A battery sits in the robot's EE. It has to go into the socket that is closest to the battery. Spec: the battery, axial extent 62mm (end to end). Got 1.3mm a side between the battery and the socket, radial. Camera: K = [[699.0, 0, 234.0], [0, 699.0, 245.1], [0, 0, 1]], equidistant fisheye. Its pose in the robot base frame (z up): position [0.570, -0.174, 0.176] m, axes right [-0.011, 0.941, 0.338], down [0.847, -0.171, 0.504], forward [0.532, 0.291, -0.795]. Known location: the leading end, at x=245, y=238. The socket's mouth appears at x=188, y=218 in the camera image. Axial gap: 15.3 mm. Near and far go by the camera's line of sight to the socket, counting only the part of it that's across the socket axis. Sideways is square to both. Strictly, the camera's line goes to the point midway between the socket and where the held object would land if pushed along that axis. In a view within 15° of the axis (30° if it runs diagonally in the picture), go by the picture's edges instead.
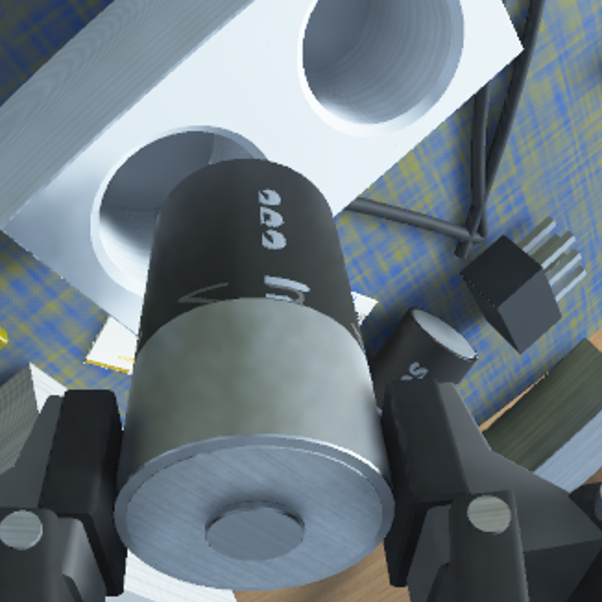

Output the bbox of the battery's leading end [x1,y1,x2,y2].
[155, 157, 335, 308]
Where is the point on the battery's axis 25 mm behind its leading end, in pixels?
x=248, y=328
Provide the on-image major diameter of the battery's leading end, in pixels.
180
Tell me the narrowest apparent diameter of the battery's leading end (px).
151
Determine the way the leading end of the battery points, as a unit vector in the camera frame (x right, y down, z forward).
[-0.01, -0.55, 0.83]
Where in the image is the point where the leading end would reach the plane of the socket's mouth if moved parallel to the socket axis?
x=218, y=200
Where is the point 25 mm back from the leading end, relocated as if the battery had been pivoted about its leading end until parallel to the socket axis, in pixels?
x=302, y=319
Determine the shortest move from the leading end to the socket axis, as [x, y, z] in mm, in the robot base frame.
[2.9, -6.4, 0.0]
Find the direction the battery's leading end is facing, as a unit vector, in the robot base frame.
[-0.03, 0.33, -0.94]
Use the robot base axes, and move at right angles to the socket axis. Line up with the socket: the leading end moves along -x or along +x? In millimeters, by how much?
2.9 mm +x
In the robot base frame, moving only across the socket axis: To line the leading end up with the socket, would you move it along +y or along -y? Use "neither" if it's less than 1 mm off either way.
-y
